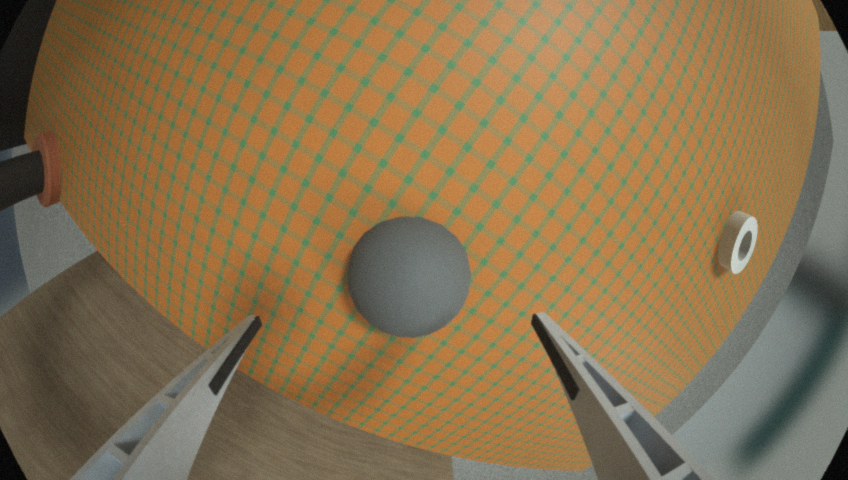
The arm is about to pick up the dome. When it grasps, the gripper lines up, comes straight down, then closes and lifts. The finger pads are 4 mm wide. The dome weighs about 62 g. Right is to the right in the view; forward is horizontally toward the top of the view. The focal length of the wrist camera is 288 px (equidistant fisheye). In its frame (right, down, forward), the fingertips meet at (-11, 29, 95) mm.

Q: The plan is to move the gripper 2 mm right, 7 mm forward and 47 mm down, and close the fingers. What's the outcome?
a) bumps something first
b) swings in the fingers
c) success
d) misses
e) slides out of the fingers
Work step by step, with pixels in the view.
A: Open fingertips: (302, 254) and (503, 250)
Their height above the table: 26 mm
Way in: clear.
The fingers overlap it by 2 mm from their tips.
They meet a corner or a slope.
That's too steep for friction to hold.
Answer: e

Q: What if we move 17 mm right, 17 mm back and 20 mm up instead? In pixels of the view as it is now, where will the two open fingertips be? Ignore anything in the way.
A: (295, 396) and (580, 383)

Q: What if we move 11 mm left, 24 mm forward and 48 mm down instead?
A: (276, 221) and (481, 215)

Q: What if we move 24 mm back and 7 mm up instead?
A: (271, 377) and (523, 378)

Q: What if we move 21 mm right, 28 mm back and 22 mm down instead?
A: (337, 343) and (546, 335)
